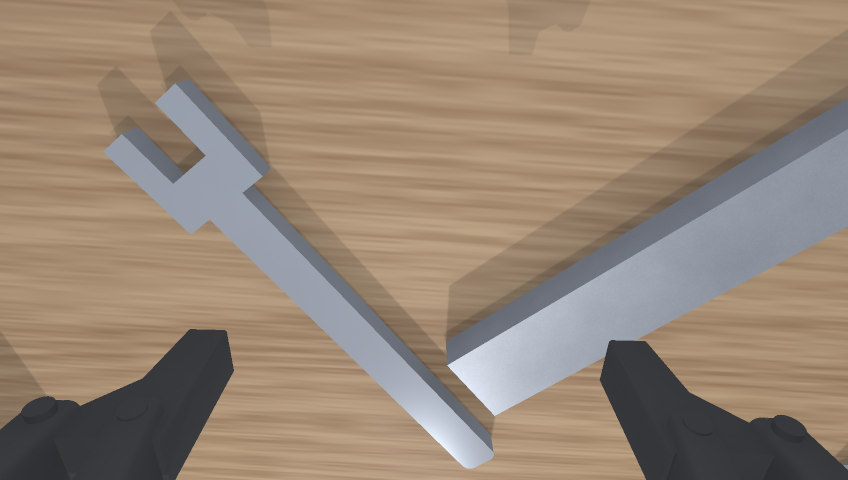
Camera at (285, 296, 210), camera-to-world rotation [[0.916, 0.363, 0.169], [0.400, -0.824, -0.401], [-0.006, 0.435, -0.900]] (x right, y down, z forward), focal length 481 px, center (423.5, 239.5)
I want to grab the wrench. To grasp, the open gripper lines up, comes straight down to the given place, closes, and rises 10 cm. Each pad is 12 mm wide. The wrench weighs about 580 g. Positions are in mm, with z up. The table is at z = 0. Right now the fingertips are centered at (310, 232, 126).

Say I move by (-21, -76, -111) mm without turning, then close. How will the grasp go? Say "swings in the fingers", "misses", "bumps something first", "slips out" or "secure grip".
misses

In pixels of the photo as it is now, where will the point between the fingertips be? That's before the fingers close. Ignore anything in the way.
(319, 306)

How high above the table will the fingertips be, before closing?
15 mm
